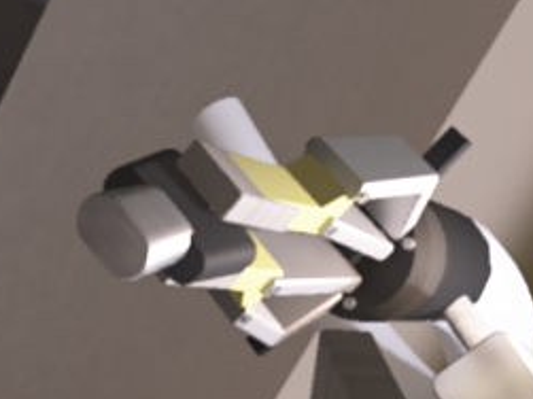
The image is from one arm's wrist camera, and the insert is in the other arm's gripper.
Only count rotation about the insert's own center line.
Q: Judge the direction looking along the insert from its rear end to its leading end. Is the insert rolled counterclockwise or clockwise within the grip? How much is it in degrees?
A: 6° counterclockwise
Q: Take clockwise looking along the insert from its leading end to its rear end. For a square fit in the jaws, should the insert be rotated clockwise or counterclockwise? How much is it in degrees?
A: 6° counterclockwise
